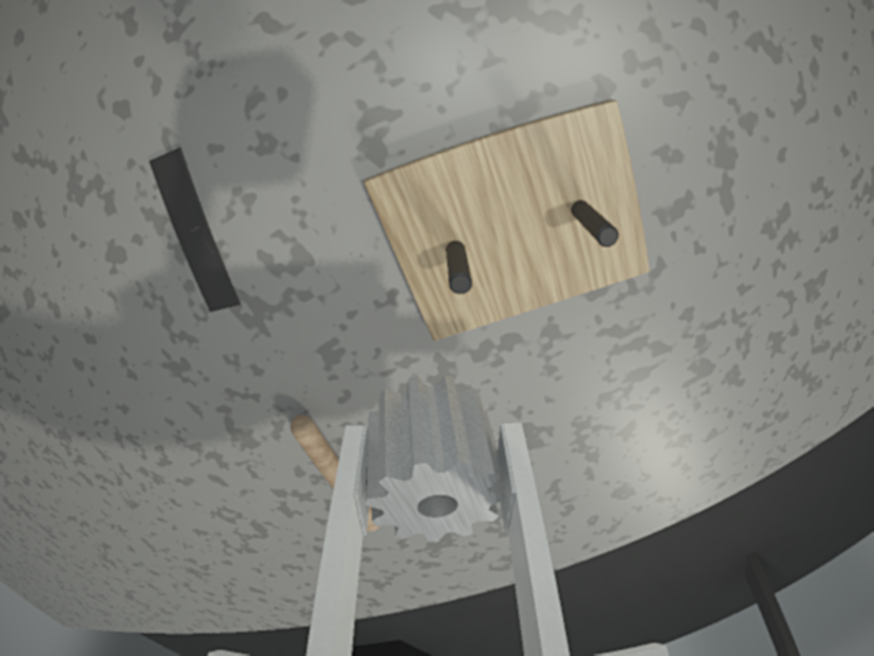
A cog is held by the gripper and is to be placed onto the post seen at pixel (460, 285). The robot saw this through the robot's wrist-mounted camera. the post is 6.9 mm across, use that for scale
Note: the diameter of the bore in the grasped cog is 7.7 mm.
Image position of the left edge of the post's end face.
(451, 285)

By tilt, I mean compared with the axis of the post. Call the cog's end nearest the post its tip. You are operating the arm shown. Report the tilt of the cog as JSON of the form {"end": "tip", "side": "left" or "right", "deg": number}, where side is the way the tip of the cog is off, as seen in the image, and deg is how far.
{"end": "tip", "side": "left", "deg": 4.2}

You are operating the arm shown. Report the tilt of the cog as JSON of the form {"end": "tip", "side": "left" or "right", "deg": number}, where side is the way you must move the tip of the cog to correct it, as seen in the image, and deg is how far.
{"end": "tip", "side": "right", "deg": 4.2}

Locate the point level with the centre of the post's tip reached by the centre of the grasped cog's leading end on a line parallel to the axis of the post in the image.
(428, 324)

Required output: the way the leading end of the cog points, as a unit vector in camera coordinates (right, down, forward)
[-0.09, -0.54, 0.84]

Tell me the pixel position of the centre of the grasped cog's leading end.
(428, 420)

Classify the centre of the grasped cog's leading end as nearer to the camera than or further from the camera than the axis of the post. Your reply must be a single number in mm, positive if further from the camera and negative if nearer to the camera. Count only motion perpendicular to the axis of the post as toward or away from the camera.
12.3
